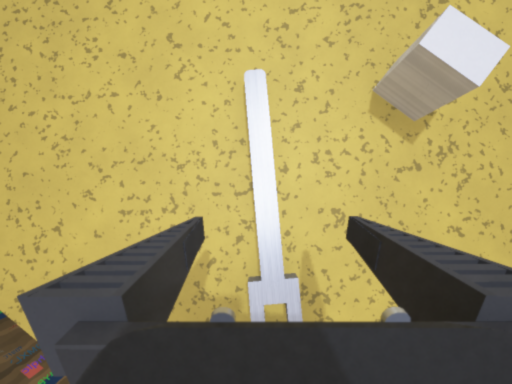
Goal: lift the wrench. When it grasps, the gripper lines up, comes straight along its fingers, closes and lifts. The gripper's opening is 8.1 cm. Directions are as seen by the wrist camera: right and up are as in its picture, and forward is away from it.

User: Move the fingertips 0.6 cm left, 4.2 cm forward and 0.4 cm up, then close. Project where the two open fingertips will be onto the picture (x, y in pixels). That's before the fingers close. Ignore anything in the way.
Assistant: [211, 212] and [312, 211]

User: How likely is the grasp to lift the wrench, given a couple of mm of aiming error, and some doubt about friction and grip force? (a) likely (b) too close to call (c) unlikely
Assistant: c
